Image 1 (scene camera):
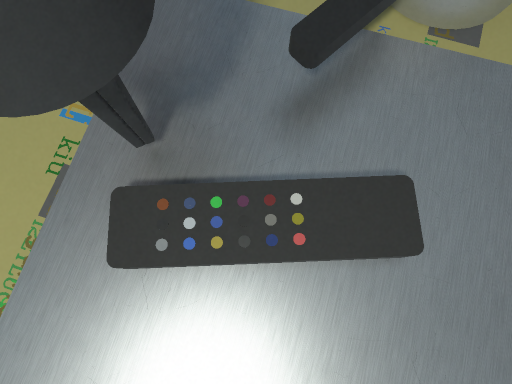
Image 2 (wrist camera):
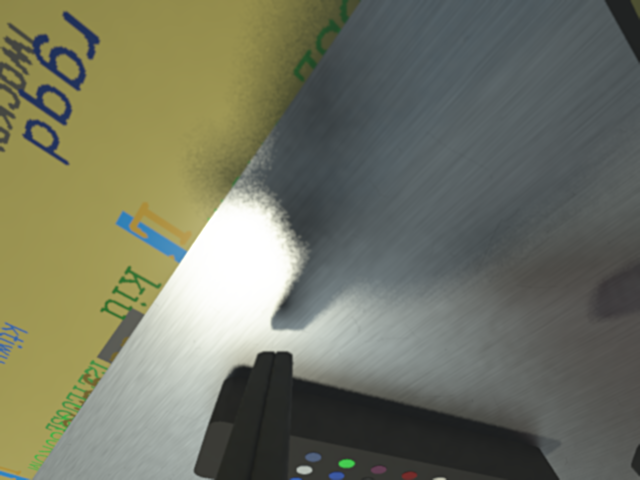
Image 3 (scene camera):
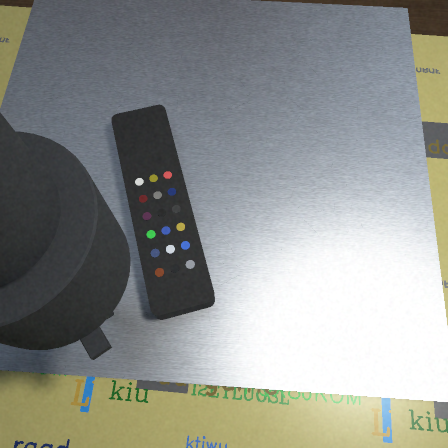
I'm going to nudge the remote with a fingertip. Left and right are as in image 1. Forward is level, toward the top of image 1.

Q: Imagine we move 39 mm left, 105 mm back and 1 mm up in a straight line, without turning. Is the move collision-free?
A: No
